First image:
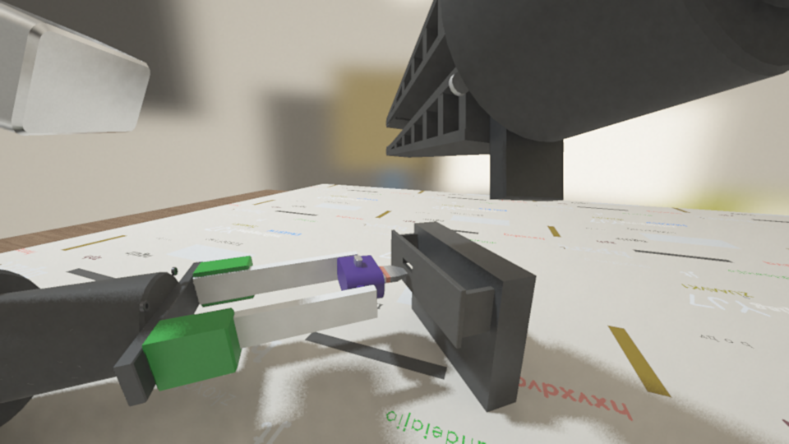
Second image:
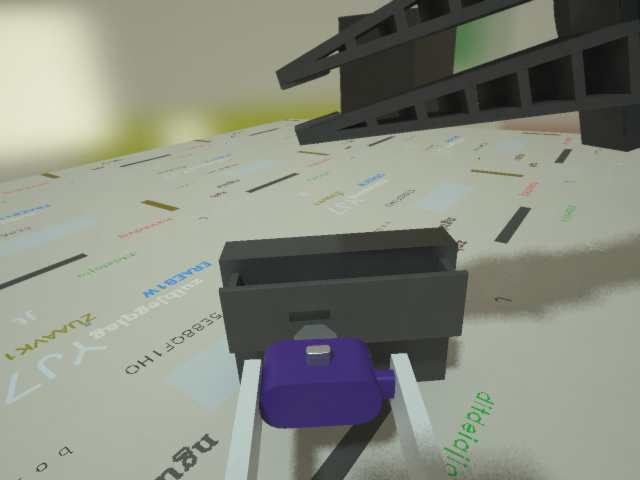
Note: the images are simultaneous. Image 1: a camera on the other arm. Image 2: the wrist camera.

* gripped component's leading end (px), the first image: (405, 272)
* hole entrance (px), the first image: (407, 264)
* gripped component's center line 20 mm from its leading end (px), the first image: (376, 275)
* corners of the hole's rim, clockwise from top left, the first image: (402, 257), (412, 266), (412, 273), (402, 263)
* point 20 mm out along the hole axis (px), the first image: (378, 268)
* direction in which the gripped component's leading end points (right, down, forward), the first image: [0.94, -0.04, 0.34]
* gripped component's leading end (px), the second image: (314, 326)
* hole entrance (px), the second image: (309, 315)
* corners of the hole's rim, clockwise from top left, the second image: (288, 312), (330, 309), (330, 318), (289, 321)
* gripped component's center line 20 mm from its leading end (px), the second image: (317, 358)
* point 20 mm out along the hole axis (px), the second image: (311, 348)
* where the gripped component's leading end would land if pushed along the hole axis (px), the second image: (314, 323)
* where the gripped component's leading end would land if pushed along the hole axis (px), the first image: (407, 271)
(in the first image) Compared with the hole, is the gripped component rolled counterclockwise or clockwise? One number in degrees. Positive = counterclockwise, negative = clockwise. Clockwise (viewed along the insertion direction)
-2.2
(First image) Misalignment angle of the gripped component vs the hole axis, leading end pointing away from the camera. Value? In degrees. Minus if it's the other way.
1.6
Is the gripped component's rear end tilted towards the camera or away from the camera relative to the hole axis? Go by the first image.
towards
